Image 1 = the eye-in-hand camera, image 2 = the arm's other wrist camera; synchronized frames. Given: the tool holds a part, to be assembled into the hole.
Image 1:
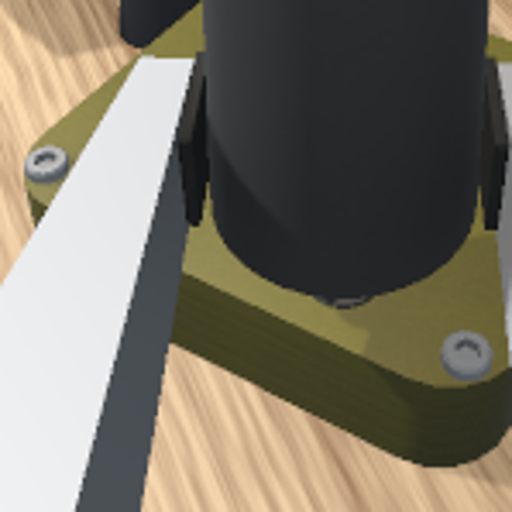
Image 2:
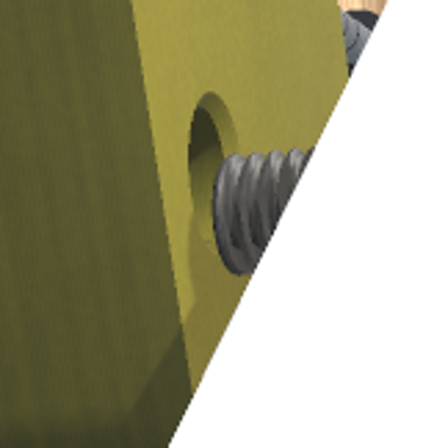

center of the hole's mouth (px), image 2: (217, 173)
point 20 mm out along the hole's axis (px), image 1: (354, 137)
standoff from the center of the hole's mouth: 2.7 mm
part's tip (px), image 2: (232, 215)
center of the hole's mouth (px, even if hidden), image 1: (351, 253)
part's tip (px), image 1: (343, 277)
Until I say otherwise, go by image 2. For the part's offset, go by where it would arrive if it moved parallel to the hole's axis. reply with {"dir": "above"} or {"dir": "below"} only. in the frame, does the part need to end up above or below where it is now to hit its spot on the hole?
{"dir": "above"}
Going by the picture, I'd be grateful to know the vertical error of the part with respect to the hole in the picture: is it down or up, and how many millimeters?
Down, 3.5 mm
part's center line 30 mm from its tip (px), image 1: (345, 92)
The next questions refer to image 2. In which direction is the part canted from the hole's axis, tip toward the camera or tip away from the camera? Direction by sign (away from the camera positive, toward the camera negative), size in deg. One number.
1
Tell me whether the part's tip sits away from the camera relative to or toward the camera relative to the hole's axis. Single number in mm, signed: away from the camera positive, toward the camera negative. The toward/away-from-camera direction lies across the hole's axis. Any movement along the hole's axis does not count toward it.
-5.3
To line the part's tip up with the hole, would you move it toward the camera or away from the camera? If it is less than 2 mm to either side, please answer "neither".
away
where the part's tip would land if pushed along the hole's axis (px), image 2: (198, 218)
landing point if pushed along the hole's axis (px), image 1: (343, 292)
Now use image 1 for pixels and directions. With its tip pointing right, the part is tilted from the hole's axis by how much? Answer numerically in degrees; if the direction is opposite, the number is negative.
1
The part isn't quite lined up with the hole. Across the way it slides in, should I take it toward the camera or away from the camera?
away
